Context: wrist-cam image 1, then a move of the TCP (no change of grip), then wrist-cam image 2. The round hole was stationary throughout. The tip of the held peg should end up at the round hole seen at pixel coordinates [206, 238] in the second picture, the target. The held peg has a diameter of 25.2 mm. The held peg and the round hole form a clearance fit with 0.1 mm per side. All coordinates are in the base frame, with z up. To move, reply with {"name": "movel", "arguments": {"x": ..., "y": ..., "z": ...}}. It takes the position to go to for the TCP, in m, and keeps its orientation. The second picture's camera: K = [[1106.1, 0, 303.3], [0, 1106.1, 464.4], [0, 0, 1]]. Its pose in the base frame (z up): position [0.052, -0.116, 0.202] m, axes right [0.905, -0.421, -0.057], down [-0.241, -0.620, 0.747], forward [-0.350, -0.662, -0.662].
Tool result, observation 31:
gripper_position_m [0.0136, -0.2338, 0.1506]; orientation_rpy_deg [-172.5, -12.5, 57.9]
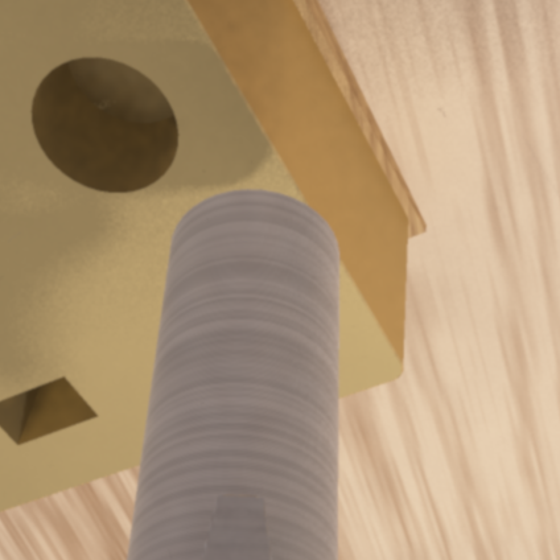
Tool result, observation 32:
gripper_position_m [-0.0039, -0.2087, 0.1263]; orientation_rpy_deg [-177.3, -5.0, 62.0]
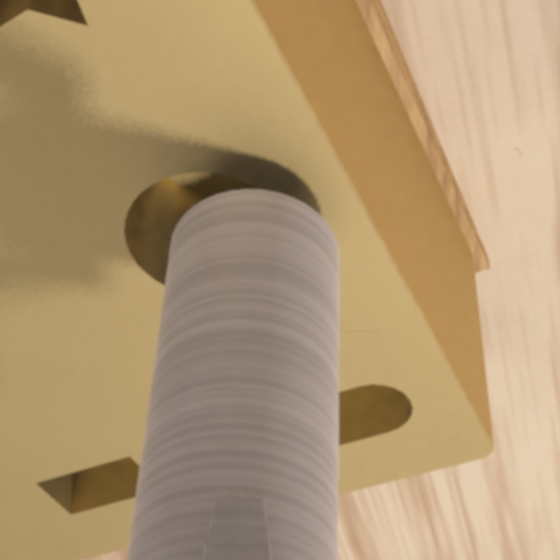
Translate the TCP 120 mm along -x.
{"name": "movel", "arguments": {"x": -0.1239, "y": -0.2087, "z": 0.1263}}

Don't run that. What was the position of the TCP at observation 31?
[0.0136, -0.2338, 0.1506]

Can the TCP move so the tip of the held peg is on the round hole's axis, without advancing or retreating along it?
{"name": "movel", "arguments": {"x": -0.0122, "y": -0.2078, "z": 0.1264}}
